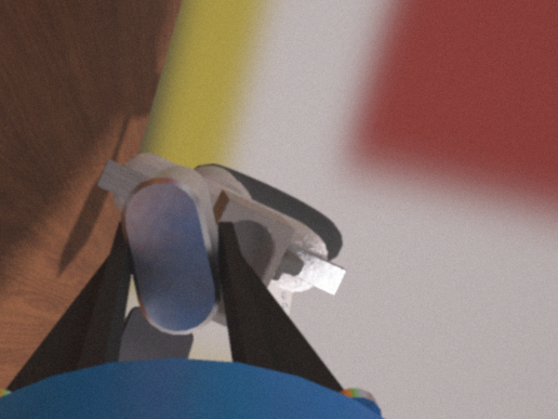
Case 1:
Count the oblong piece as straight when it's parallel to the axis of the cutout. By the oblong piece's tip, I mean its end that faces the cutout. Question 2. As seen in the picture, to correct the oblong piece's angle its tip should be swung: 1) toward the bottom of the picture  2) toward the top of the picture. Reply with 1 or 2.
2

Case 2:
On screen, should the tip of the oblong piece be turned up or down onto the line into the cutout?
up

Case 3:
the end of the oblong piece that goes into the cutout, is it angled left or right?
right

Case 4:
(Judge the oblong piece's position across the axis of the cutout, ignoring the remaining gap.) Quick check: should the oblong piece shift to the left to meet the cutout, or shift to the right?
It should shift to the right.

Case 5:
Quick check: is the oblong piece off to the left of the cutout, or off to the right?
It's off to the left.

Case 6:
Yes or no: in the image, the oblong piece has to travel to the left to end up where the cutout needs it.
No

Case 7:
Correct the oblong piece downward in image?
Yes

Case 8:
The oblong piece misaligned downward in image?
No

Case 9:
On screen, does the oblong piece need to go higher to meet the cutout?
No

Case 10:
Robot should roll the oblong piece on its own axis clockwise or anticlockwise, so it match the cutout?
clockwise

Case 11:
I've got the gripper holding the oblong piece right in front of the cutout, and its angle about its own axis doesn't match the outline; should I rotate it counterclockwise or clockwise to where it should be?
Rotate it 37.4° clockwise.

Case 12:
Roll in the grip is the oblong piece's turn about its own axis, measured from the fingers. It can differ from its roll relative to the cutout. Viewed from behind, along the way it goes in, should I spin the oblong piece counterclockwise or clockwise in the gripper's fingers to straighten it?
clockwise

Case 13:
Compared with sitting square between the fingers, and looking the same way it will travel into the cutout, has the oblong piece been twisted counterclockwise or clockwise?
counterclockwise
